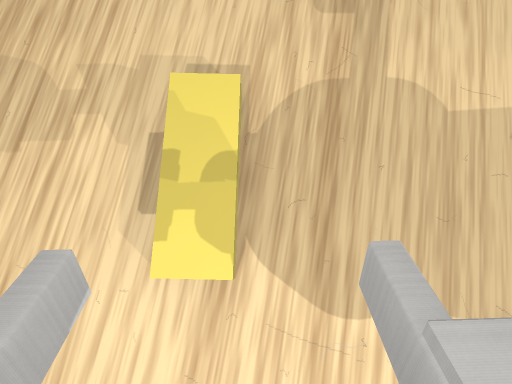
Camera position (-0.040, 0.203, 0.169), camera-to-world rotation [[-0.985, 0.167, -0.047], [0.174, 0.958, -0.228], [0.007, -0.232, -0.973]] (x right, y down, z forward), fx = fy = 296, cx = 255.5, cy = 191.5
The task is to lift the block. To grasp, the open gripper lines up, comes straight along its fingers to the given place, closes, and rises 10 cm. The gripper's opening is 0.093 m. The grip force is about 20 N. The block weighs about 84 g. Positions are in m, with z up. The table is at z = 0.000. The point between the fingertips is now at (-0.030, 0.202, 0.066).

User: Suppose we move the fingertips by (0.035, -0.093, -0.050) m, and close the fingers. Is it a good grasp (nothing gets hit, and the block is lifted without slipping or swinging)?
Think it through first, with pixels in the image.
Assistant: Open fingertips: (65, 111) and (229, 108)
Their height above the table: 0.016 m
Way in: a finger hits the block at (232, 131).
Answer: No.

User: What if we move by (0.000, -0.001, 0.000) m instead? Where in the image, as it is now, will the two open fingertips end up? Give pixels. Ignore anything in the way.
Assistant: (84, 266) and (360, 258)

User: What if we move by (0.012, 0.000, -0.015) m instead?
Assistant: (74, 274) and (316, 267)

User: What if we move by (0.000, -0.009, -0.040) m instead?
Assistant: (131, 247) and (327, 242)

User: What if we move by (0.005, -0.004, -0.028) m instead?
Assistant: (110, 260) and (326, 254)

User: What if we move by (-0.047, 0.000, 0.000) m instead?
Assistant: (225, 244) and (494, 237)

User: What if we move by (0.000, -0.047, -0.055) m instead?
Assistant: (136, 180) and (305, 176)

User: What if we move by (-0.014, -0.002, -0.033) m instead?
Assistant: (158, 256) and (365, 251)

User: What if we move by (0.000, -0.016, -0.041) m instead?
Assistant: (131, 232) and (323, 227)
